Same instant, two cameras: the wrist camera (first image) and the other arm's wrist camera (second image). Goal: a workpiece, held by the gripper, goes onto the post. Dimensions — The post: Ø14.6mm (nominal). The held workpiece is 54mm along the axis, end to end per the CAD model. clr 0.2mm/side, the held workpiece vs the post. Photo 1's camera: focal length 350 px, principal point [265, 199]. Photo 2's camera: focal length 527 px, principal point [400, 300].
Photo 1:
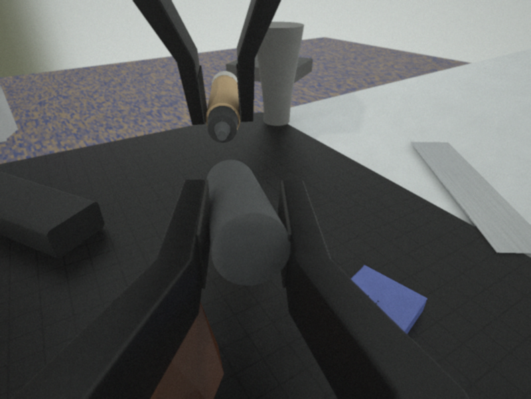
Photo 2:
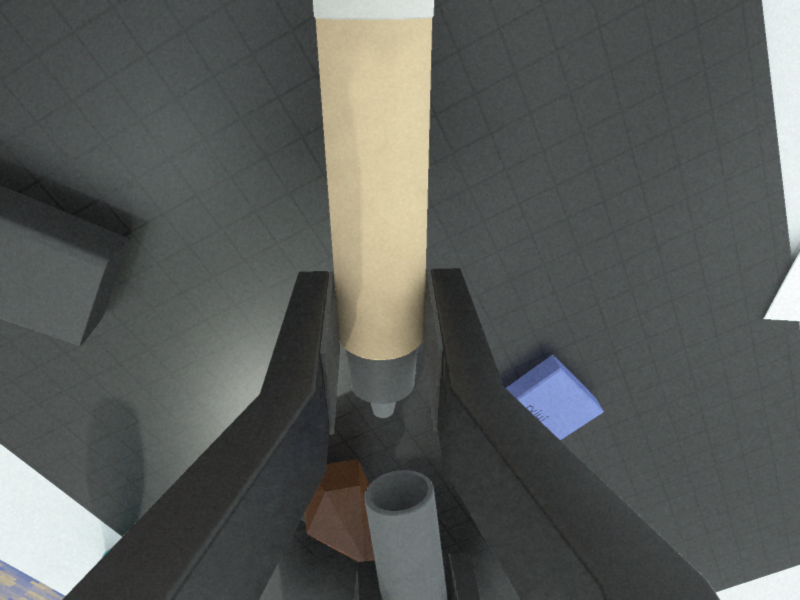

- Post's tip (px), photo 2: [383, 410]
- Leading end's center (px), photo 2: [398, 490]
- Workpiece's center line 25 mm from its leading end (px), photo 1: [237, 206]
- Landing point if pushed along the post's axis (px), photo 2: [398, 393]

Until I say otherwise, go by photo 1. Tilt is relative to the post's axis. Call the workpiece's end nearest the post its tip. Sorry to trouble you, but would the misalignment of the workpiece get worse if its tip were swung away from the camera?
Yes

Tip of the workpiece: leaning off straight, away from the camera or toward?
Away
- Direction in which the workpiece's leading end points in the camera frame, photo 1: [-0.18, -0.32, 0.93]
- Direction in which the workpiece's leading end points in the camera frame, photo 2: [-0.12, -0.95, -0.29]
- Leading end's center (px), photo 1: [230, 183]

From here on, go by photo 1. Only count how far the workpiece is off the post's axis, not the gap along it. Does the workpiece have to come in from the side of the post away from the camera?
Yes
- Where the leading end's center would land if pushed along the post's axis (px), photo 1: [231, 147]
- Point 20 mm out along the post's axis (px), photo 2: [384, 475]
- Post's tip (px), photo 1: [221, 135]
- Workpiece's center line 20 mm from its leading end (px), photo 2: [408, 554]
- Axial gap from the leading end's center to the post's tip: 32 mm
